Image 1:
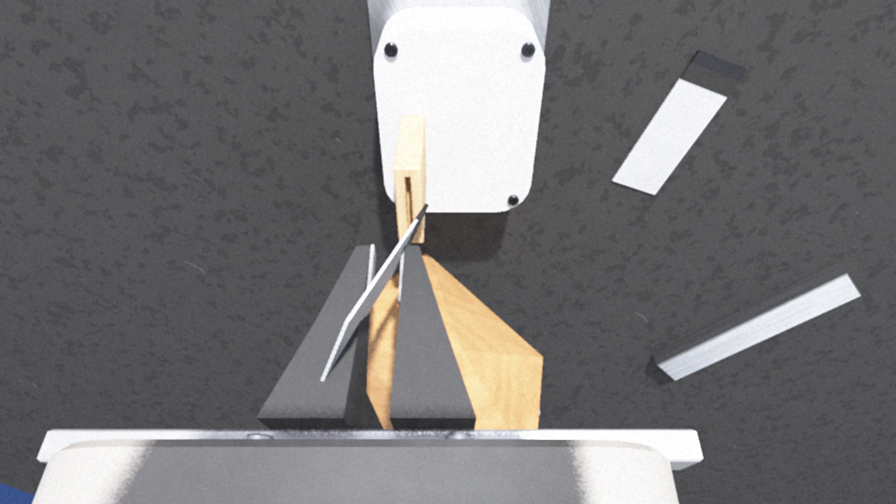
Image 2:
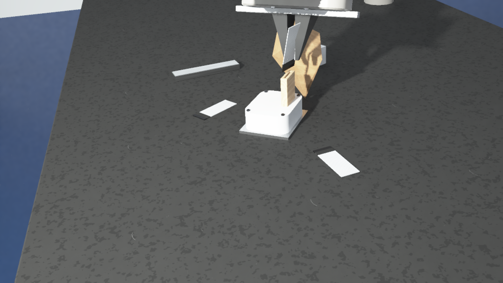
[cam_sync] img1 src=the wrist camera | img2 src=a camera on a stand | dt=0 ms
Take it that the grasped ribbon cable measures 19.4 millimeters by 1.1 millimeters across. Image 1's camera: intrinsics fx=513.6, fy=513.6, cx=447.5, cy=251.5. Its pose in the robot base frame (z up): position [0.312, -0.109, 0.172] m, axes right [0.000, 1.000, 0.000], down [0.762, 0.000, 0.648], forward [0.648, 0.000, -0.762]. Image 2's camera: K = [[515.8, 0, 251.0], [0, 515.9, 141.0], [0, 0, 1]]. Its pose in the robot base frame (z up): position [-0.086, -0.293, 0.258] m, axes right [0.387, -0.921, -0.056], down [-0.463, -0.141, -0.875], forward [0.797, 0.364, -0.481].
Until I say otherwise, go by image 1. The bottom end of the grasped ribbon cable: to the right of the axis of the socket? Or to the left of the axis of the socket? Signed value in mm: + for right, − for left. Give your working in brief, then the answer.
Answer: Leading end at [414, 232], socket at [409, 208]
Gap along the axis ≈ 4.4 mm
Pushed straight in, it lands at [415, 222]
Its miss has a component of 7.3 px right
Scale that way ≈ 3.58 px/mm
Offset = 7.3 / 3.58 = 2.0 mm
So: 2.0

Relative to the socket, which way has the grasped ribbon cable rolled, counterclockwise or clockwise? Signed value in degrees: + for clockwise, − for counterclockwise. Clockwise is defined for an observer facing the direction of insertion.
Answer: 22

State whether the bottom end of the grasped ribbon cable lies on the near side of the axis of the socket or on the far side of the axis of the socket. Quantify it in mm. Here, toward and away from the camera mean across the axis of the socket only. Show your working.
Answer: Image 1: leading end at [414, 232], socket at [409, 208]
Image 2: leading end at [287, 68], socket at [287, 74]
Let g be the gap along the axis, d the offset away from image 1's camera, and s the offset to the right in image 1
s ≈ 2.0 mm
In image 1 it looks 6.4 mm out along the axis: 0.58 g + 0.81 d - 0.01 s = 6.4
In image 2 it looks 6.0 mm out along the axis: 0.93 g + 0.33 d + 0.16 s = 6.0
Solving: g = 4.4 mm, d = 4.8 mm
So: far side, 4.8 mm

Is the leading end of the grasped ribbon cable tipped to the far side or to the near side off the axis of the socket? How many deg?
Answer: far side, 10°

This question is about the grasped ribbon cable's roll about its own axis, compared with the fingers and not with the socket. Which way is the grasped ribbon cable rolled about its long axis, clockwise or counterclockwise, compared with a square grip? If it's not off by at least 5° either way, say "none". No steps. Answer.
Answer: clockwise

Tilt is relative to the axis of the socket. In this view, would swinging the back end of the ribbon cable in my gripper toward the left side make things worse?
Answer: Yes

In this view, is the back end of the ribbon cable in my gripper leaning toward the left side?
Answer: Yes
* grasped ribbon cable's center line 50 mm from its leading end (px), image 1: [339, 345]
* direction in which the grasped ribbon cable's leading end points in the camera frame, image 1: [0.24, -0.47, 0.85]
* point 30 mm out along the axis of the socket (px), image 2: [287, 47]
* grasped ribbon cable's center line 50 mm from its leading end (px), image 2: [294, 27]
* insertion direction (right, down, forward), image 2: [0.06, 0.87, 0.48]
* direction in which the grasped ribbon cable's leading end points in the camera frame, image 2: [-0.09, 0.71, 0.70]
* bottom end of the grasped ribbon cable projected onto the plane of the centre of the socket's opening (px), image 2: [287, 72]
